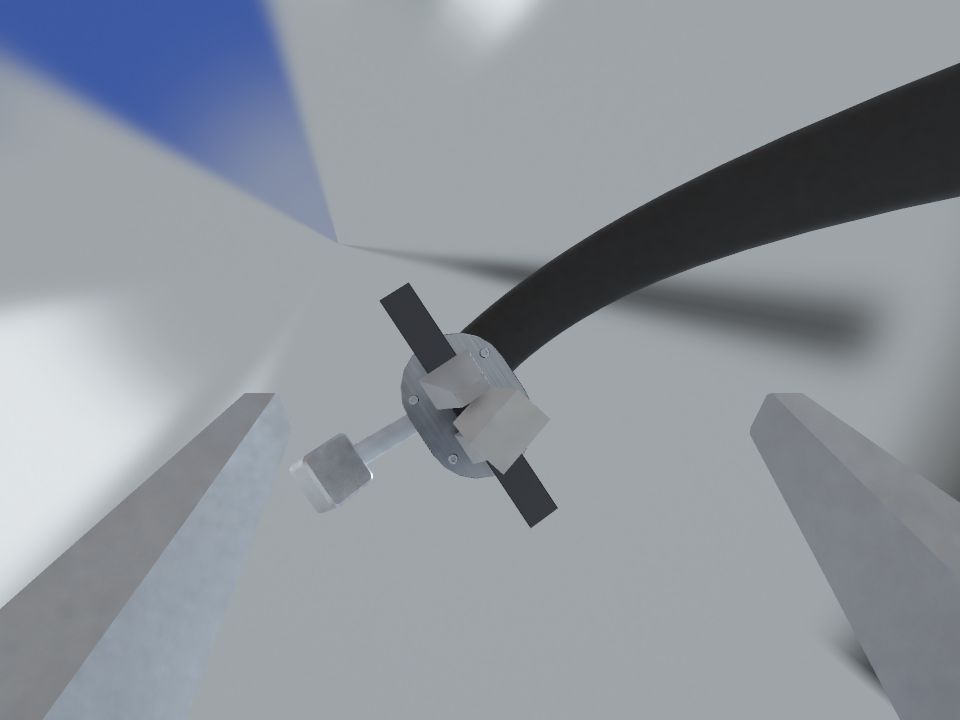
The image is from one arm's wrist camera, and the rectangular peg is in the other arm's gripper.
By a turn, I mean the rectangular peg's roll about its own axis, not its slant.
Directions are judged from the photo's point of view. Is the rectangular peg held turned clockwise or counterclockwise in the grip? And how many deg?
counterclockwise, 14°
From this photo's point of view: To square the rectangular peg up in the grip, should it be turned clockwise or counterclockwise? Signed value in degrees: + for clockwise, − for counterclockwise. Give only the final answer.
14
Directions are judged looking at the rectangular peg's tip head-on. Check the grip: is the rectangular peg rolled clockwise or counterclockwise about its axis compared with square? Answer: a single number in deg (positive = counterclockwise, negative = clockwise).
14
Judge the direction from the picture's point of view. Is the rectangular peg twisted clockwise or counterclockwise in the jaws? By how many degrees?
counterclockwise, 14°
